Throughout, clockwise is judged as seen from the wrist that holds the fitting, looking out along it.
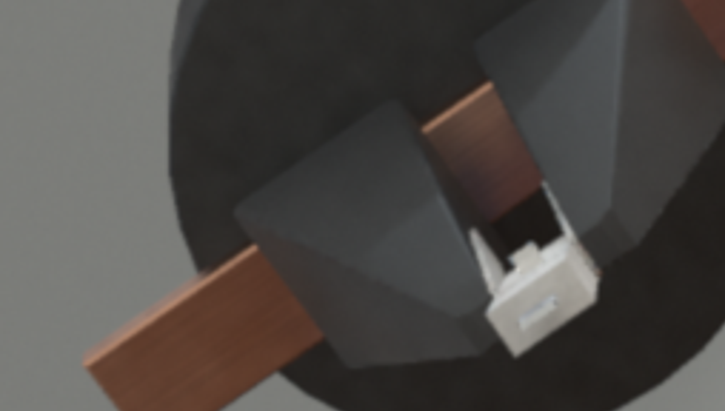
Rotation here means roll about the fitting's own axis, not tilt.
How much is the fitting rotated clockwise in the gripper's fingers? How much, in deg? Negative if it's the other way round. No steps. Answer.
0
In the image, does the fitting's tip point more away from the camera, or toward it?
Toward
